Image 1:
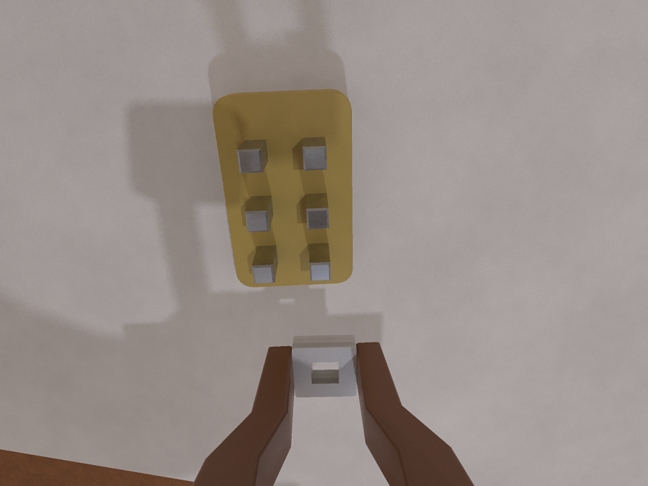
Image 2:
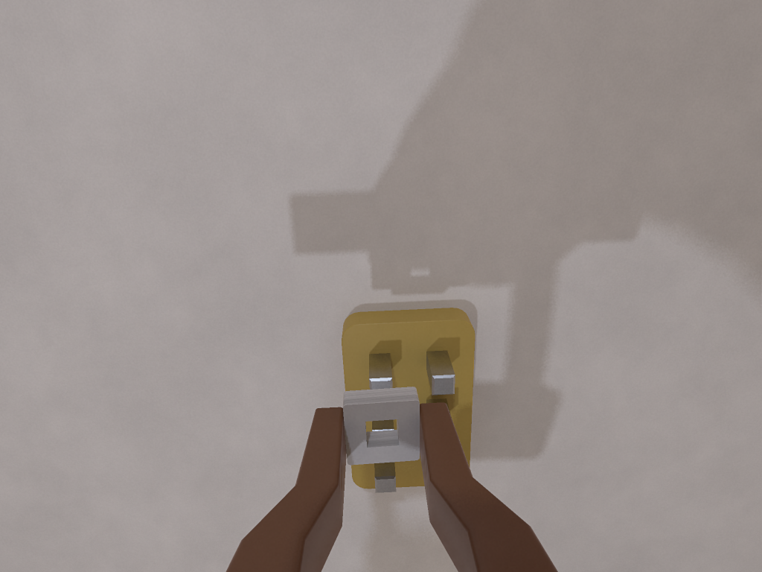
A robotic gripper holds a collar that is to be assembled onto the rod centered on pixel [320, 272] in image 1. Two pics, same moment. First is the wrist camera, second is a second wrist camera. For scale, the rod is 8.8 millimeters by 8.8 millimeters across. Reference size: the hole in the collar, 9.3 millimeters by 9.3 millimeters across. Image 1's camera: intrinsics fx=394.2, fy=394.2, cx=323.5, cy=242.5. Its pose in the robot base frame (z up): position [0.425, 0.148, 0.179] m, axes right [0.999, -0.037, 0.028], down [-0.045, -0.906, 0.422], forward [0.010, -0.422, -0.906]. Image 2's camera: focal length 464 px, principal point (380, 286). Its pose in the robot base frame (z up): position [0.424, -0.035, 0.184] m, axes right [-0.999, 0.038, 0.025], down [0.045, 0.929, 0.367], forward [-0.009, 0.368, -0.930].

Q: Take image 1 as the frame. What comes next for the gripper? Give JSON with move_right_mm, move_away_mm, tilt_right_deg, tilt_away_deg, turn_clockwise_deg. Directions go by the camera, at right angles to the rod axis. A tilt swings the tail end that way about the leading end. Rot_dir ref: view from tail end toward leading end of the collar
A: {"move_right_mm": -0.4, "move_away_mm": -14.6, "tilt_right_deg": 2, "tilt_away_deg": 1, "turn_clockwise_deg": 0}
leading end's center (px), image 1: (325, 359)
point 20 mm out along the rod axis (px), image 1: (321, 298)
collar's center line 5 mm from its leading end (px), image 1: (325, 369)
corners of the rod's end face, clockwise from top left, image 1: (311, 265), (328, 264), (329, 279), (312, 280)
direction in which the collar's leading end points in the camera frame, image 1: [0.01, -0.41, 0.91]
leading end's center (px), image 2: (381, 418)
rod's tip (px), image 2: (381, 389)
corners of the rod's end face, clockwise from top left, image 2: (371, 381), (390, 380), (390, 396), (372, 397)
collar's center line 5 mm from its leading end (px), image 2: (382, 429)
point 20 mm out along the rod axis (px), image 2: (382, 422)
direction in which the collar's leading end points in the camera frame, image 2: [-0.06, -0.38, 0.92]
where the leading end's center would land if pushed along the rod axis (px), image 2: (378, 355)
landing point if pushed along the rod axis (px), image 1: (322, 301)
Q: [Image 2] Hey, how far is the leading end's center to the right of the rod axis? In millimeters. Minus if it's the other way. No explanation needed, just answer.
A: -0.4
